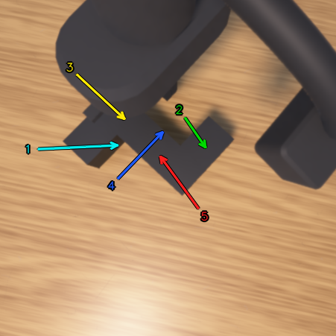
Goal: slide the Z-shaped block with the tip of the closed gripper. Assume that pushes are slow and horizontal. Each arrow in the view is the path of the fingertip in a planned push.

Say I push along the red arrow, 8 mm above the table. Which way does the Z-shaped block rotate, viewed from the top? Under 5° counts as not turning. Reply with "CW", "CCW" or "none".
none
